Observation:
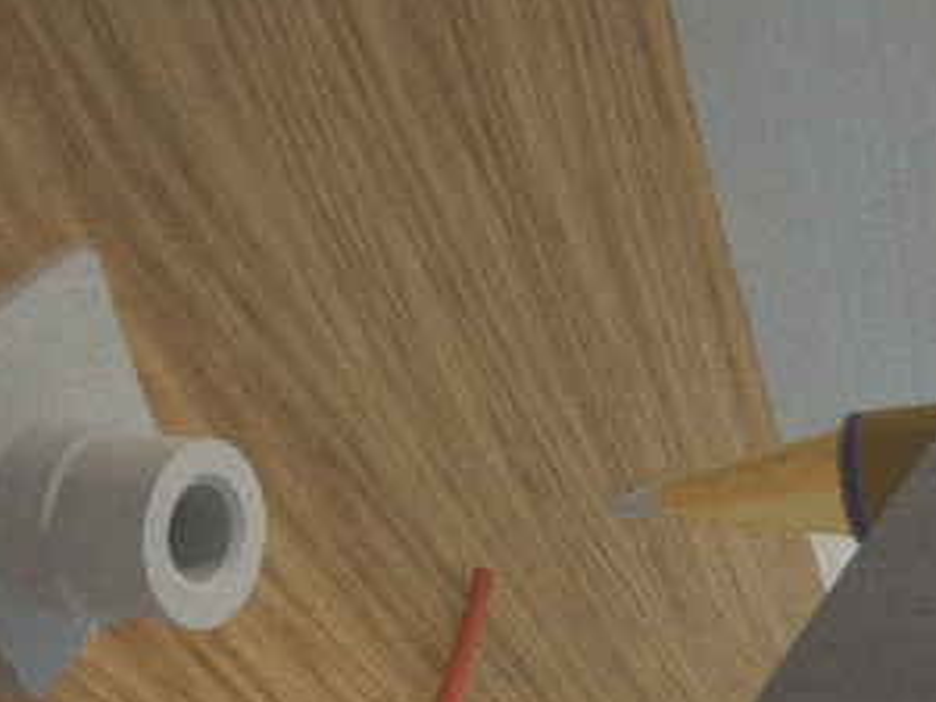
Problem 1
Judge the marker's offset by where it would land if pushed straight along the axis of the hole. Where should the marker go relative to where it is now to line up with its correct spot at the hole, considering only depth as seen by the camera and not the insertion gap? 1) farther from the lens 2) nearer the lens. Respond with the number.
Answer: 1
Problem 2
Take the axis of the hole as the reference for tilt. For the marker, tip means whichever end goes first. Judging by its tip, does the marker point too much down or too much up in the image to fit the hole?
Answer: down
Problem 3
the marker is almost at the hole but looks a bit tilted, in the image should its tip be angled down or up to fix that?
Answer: its tip should be angled up.
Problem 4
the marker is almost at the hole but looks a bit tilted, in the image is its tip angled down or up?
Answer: its tip is angled down.
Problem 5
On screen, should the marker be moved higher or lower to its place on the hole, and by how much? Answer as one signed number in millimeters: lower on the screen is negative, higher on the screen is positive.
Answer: -8.5 mm
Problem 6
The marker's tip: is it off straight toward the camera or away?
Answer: Away, by 2°.
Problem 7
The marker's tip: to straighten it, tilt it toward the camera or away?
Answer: Toward, by 2°.
